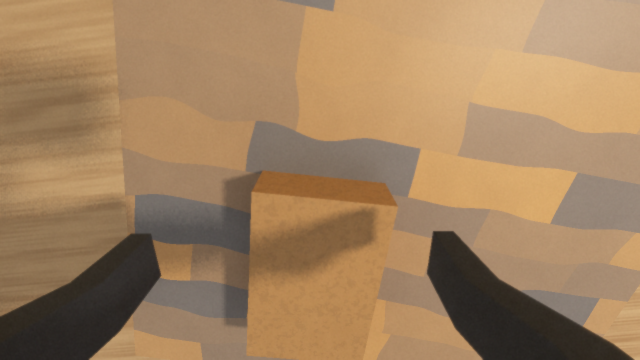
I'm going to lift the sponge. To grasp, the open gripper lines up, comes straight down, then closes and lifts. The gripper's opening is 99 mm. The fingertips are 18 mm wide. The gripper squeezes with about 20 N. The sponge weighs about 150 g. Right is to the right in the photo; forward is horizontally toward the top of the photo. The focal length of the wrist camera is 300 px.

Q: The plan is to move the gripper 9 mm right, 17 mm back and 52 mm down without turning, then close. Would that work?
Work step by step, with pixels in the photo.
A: Open fingertips: [228, 223] and [409, 222]
Their height above the table: 6 mm
Way in: clear.
The fingers overlap it by 23 mm from their tips.
Width at the pads: 67 mm
Once gripped, the pads press on it about 5° from head-on.
Weight: about 150 g
Center of mass: [314, 271], 25 mm horizontally from the middle of where it's gripped
The pads can hold that.
Answer: Yes
